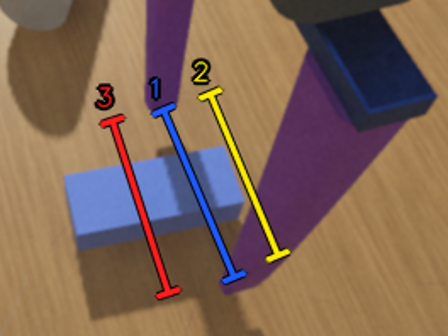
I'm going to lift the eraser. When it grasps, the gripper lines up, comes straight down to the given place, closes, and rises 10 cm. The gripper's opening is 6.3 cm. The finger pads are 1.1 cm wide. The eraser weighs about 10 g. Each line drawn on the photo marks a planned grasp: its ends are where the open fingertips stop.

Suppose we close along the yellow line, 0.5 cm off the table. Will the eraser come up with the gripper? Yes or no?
No
